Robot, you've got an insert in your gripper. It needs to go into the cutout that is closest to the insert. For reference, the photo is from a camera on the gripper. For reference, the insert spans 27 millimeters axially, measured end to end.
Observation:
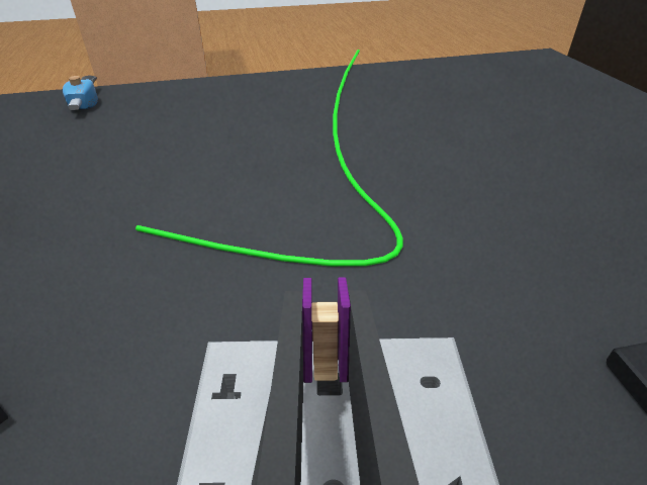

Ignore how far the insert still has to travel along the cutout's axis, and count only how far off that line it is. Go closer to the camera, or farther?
Closer.

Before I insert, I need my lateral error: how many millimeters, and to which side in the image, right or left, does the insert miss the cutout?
1.2 mm, left

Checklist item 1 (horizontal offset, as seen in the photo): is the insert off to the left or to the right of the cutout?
Left

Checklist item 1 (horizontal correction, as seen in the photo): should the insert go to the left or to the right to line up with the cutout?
Right
